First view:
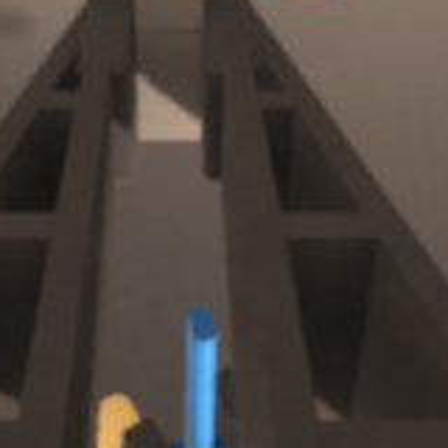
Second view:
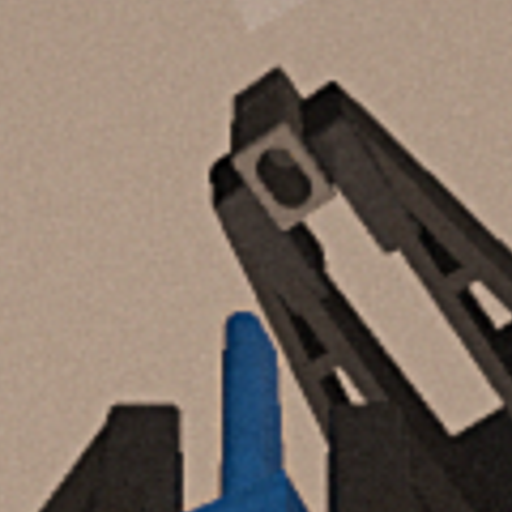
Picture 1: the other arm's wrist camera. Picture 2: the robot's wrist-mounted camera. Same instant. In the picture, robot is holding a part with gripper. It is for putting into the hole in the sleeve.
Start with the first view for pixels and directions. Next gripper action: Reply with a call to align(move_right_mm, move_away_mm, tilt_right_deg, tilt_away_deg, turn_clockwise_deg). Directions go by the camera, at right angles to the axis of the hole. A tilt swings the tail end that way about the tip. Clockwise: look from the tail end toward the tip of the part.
align(-6.0, -0.3, 0, 0, -8)
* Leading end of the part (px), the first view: (202, 323)
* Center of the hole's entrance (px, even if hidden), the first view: (168, 115)
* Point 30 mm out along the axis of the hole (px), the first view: (168, 260)
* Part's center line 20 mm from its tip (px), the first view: (200, 396)
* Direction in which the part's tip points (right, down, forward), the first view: [0.00, -0.84, -0.54]
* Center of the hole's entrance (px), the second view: (284, 178)
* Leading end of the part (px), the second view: (250, 342)
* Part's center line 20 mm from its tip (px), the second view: (252, 429)
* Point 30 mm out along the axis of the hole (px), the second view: (291, 261)
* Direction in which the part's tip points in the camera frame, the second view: [-0.01, -0.53, 0.85]
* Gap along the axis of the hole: 45.2 mm
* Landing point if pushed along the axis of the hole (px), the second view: (247, 202)
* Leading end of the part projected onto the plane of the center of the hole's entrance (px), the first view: (208, 114)
